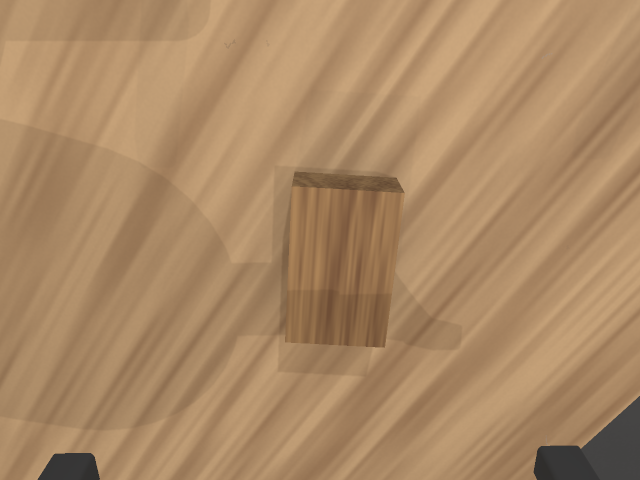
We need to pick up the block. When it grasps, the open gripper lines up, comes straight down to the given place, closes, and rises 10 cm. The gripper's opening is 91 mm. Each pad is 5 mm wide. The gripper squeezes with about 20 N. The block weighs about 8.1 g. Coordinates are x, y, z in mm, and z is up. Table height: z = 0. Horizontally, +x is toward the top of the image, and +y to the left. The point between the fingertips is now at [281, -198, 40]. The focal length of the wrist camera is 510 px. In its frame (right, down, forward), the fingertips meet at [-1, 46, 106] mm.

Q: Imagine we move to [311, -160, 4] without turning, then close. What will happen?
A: A finger hits the block on the way in.

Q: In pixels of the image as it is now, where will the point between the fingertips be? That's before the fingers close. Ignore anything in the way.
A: [166, 259]
